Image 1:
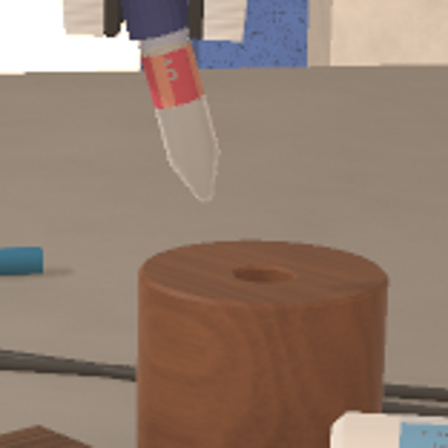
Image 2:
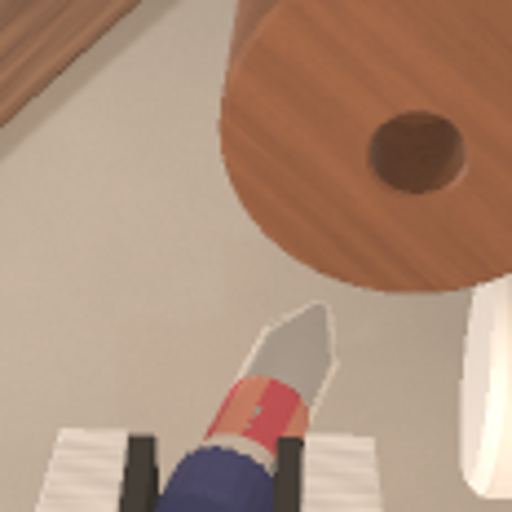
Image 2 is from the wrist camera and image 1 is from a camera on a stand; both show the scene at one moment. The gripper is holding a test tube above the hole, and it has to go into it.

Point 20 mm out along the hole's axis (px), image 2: (422, 257)
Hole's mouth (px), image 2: (418, 156)
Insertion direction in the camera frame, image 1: [-0.03, 0.95, 0.31]

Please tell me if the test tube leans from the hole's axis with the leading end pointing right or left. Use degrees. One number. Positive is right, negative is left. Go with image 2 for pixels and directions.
16.0
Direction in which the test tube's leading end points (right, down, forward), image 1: [0.25, 0.92, 0.32]
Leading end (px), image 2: (321, 307)
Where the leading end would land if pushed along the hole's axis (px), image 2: (324, 229)
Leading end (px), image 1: (206, 201)
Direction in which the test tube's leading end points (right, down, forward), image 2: [0.22, -0.65, 0.73]

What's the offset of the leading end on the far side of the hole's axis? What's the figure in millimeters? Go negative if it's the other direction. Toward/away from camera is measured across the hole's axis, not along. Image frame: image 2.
9.8
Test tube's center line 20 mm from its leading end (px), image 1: (176, 87)
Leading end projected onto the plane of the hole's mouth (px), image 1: (204, 287)
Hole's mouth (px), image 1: (264, 273)
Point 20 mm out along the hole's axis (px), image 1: (267, 161)
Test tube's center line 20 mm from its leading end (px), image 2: (261, 424)
